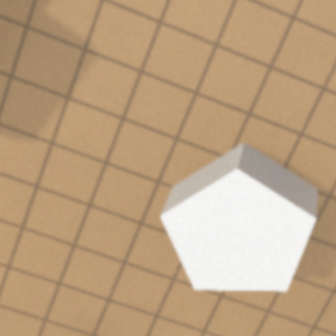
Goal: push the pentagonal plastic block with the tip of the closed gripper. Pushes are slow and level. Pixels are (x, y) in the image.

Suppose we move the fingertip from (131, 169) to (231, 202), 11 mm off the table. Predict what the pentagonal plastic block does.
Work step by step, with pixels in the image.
In the image, it goes mostly right.
The center of mass is at (242, 222).
The push's line passes above the center of mass.
Pushing right, above the center of mass, turns it clockwise.
Answer: It slides, and turns clockwise by about 20° (seen from above).
